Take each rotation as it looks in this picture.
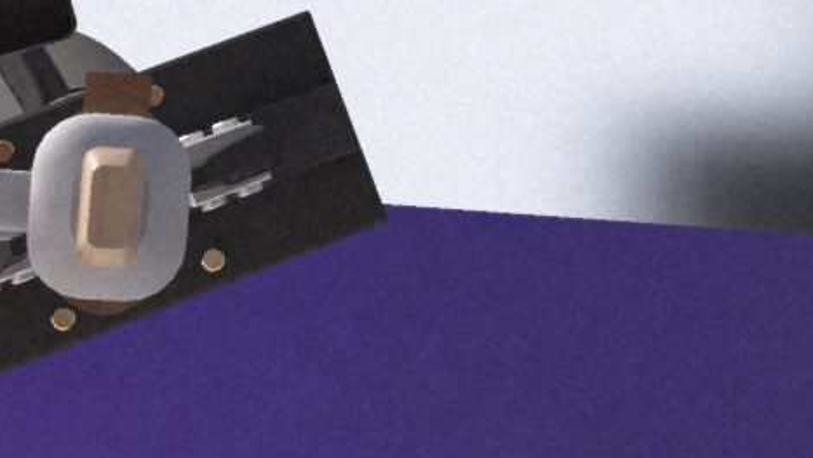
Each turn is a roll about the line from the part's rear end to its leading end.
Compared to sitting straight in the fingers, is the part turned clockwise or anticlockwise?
Clockwise
